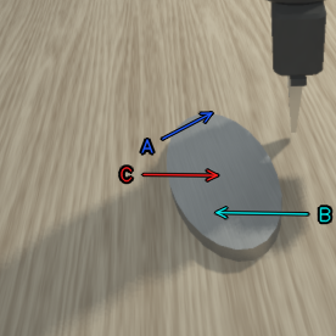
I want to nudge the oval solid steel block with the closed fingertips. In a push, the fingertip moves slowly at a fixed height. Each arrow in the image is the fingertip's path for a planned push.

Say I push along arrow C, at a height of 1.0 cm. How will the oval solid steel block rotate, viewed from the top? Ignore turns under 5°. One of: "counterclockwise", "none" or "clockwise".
none

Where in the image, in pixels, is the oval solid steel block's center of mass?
(221, 176)

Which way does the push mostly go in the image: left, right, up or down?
right
